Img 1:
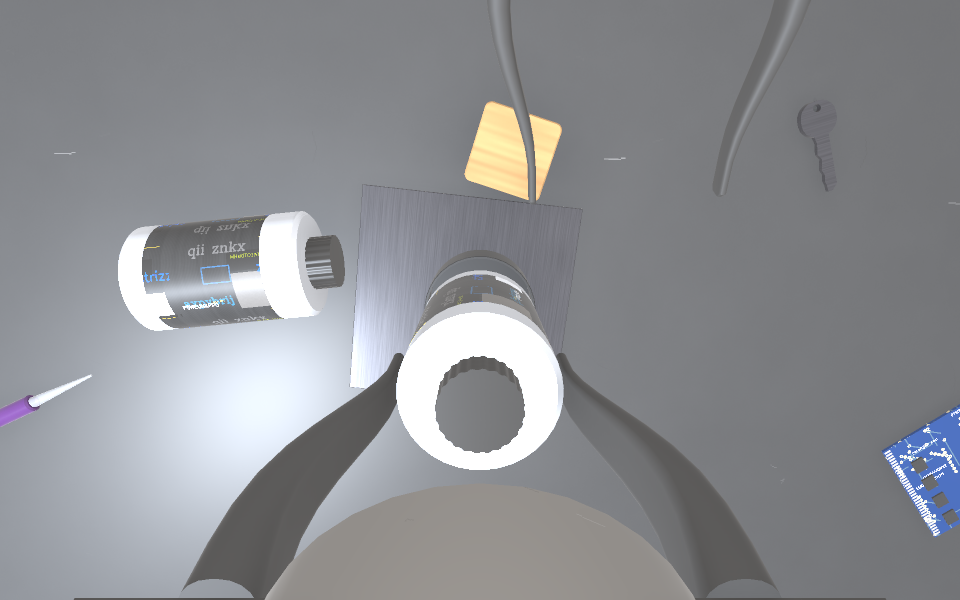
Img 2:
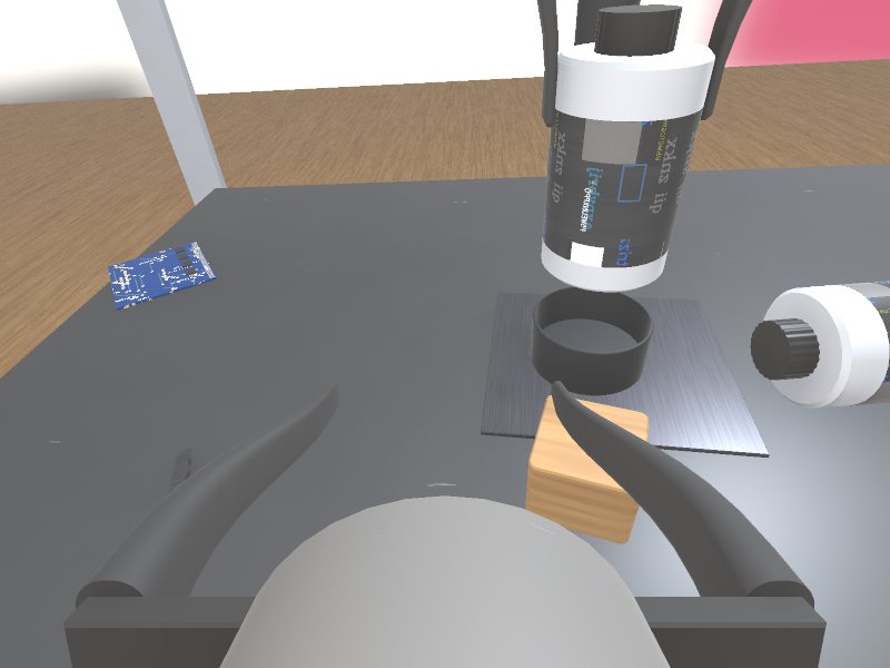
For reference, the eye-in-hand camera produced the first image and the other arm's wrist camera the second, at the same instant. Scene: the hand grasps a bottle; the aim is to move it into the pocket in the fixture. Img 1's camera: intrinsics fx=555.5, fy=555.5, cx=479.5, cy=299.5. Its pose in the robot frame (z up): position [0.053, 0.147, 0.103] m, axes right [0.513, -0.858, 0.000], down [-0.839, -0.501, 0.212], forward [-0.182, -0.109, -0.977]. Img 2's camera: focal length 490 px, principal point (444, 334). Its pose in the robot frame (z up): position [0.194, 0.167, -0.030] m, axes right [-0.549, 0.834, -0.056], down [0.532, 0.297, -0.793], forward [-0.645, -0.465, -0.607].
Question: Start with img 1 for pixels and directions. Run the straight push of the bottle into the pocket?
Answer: Yes. It's lined up and straight, so guide it straight in.
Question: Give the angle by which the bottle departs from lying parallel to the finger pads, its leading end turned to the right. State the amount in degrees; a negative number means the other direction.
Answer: 0
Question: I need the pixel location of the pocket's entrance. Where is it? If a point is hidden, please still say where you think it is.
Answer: (479, 311)
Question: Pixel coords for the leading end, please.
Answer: (479, 326)
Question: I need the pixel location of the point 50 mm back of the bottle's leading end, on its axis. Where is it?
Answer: (479, 361)
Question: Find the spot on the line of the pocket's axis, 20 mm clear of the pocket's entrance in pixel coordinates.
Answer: (479, 321)
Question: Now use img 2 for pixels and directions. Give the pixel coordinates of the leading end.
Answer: (600, 262)
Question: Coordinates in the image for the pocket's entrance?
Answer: (591, 316)
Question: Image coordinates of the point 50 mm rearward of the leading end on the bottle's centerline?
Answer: (617, 149)
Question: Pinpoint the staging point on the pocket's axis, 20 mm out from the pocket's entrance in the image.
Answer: (597, 281)
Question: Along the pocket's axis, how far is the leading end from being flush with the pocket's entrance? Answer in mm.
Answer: 29.5 mm
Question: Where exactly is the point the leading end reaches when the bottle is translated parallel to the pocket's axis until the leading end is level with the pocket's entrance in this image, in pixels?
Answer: (591, 316)
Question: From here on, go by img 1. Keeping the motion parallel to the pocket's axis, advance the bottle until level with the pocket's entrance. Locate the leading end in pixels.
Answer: (479, 311)
